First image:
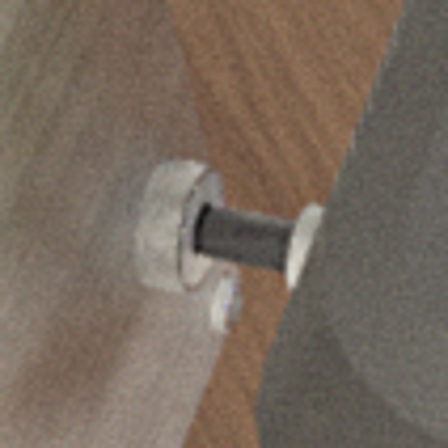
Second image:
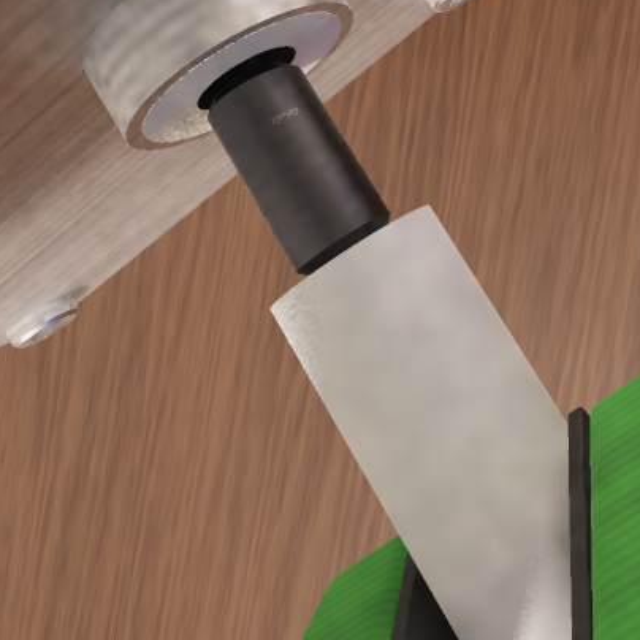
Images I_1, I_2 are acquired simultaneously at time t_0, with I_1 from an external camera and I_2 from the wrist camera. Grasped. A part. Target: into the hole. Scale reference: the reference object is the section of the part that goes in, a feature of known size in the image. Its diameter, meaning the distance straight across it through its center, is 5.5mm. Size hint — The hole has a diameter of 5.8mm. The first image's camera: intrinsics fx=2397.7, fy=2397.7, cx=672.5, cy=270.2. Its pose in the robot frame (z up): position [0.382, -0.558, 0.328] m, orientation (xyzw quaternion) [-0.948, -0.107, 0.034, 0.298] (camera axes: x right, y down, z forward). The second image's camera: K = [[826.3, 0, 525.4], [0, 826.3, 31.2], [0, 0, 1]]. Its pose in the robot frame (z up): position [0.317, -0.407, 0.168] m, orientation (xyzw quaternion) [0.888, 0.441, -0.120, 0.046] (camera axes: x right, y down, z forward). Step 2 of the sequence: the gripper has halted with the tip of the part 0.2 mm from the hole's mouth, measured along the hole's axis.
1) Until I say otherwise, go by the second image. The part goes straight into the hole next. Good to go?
Yes. It's lined up and straight, so guide it straight in.
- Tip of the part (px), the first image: (203, 230)
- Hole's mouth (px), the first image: (201, 229)
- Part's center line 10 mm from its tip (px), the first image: (295, 248)
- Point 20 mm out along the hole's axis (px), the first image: (388, 264)
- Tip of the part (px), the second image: (248, 82)
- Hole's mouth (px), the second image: (247, 77)
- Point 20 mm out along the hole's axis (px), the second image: (456, 398)
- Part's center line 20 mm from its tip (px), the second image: (446, 412)
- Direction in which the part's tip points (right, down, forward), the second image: [-0.56, -0.81, 0.20]
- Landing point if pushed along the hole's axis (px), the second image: (246, 79)
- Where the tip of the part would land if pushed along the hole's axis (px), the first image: (201, 230)
